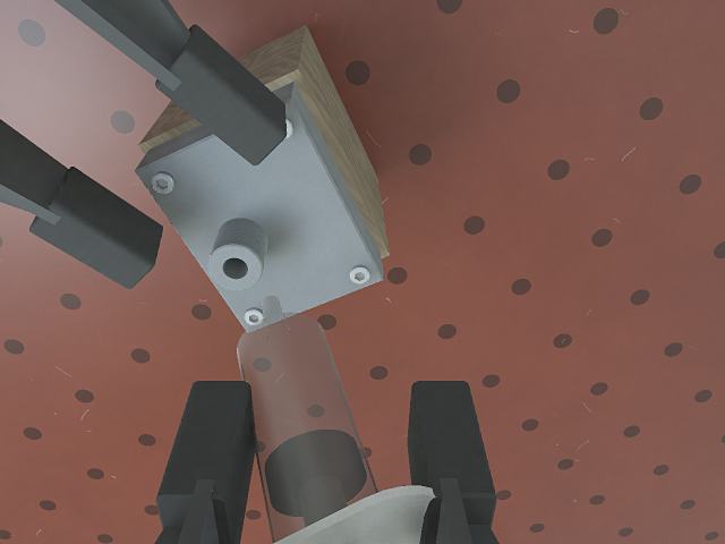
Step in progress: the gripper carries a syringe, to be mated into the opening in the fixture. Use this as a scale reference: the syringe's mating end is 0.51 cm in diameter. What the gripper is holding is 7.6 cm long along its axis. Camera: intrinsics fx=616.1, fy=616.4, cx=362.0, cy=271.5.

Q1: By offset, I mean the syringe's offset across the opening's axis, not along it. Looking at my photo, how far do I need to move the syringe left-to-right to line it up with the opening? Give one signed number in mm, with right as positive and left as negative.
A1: -10 mm
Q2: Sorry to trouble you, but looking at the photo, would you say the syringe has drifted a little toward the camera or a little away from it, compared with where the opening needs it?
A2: toward
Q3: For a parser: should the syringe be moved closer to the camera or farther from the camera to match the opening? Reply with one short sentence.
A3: It should be moved farther from the camera.
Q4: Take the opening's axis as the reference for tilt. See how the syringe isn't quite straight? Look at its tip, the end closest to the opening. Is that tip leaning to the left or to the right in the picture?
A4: Left
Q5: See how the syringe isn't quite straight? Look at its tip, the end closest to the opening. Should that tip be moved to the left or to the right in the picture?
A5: Right
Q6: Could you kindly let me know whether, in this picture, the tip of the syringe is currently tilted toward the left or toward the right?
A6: The tip is tilted toward the left.
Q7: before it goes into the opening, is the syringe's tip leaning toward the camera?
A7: yes
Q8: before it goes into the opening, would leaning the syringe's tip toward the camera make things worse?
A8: yes
